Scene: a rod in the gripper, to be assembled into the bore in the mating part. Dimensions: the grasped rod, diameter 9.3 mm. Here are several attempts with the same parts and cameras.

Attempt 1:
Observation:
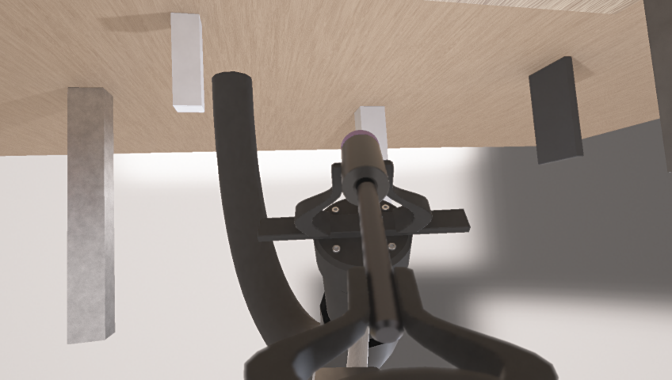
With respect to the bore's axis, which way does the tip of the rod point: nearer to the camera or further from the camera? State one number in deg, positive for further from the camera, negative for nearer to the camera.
0
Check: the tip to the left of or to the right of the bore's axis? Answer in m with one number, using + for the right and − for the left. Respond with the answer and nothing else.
+0.0004
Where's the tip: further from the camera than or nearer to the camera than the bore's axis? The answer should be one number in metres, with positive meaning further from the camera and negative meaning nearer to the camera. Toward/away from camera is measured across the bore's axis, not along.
-0.0022
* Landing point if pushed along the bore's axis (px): (365,183)

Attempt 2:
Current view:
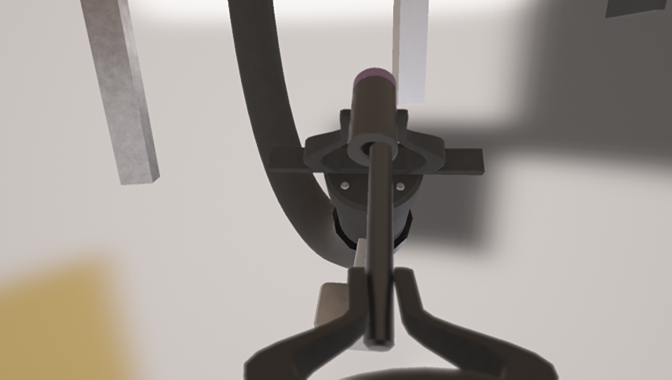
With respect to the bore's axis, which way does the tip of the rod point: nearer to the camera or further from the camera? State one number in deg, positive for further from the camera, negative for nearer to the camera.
-1
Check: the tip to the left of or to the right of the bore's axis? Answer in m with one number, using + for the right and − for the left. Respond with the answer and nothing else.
+0.0037
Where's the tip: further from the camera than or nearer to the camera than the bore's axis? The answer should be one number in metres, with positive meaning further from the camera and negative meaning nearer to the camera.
-0.0099
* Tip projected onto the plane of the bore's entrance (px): (381,135)

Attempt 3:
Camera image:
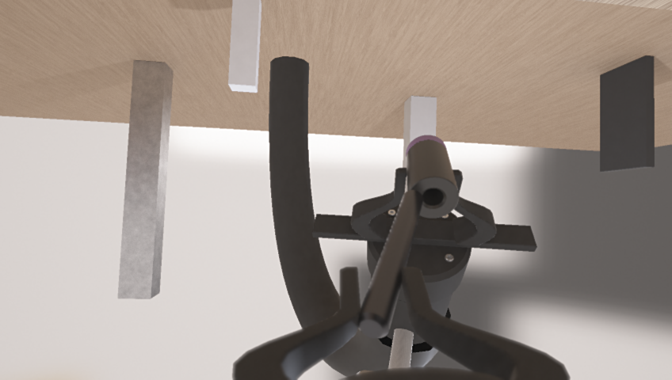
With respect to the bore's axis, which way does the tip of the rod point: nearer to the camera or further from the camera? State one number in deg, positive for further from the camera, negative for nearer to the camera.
+7
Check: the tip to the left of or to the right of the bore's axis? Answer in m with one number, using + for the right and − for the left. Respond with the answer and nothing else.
-0.0087
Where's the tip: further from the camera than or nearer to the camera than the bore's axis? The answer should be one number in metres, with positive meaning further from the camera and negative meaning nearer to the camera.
-0.0027
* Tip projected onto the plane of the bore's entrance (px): (413,195)

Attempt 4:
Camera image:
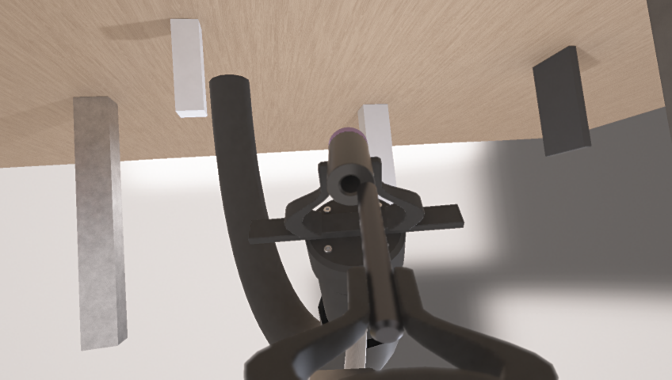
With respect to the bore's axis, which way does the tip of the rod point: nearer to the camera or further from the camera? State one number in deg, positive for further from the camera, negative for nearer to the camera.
0
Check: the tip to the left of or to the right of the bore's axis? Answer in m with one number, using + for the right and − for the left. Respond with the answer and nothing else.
+0.0072
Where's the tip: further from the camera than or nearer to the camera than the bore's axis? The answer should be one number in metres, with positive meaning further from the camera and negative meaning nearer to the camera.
+0.0013
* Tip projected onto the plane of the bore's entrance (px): (366,186)

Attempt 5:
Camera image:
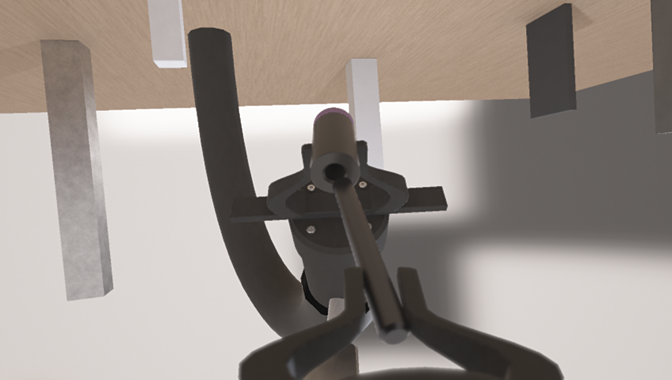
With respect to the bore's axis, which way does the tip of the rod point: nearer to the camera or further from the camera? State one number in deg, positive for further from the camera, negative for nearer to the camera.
+3
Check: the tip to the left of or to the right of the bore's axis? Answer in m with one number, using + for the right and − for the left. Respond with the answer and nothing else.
+0.0029
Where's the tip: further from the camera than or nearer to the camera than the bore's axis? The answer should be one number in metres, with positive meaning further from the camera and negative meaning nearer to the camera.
+0.0040
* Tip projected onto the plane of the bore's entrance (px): (341,180)

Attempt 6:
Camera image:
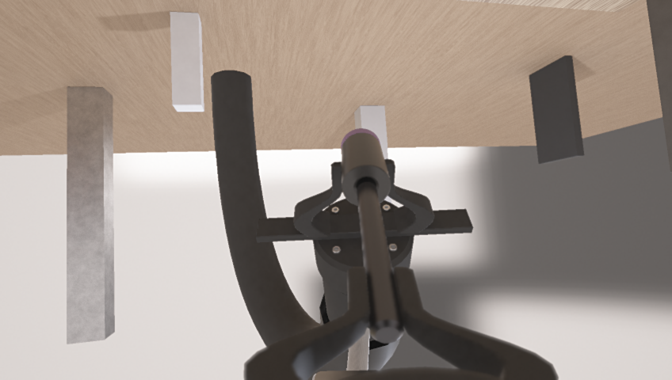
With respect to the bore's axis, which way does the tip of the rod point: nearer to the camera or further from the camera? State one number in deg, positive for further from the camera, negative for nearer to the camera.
0
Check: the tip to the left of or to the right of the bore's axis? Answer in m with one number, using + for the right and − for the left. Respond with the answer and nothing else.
0.0000
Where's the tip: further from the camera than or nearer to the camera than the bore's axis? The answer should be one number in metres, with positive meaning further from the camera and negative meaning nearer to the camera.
0.0000
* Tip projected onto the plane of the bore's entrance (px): (366,186)

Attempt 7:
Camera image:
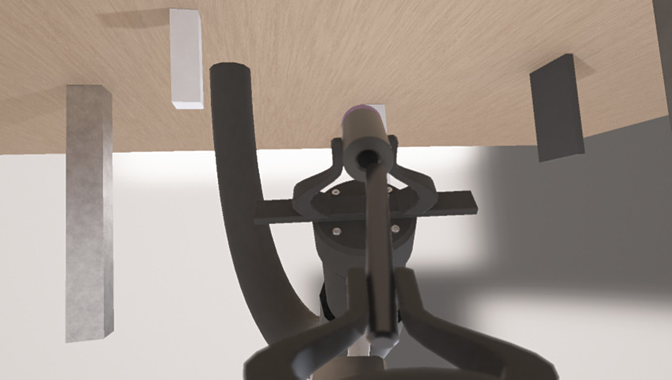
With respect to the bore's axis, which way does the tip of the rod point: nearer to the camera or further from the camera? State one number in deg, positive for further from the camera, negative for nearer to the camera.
-10
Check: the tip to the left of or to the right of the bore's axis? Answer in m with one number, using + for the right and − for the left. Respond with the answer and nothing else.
+0.0028
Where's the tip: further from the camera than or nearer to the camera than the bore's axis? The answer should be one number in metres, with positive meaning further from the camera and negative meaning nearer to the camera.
+0.0039
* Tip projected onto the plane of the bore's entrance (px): (375,166)

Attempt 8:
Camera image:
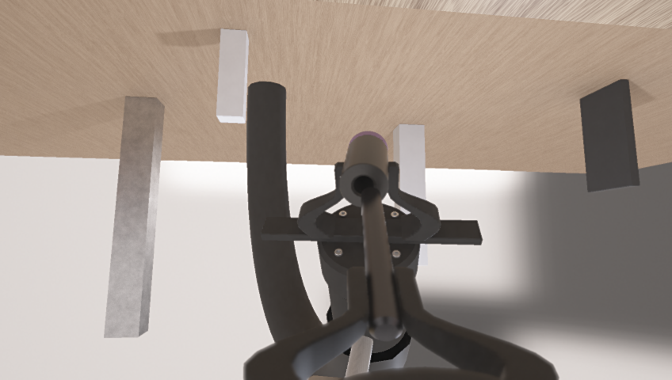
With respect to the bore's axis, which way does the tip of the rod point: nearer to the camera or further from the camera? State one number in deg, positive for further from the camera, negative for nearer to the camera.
0
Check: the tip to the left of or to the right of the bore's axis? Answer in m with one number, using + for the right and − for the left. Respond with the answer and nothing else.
+0.0036
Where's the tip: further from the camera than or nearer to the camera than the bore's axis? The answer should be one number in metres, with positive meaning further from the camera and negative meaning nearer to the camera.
+0.0038
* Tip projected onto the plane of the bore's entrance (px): (370,194)
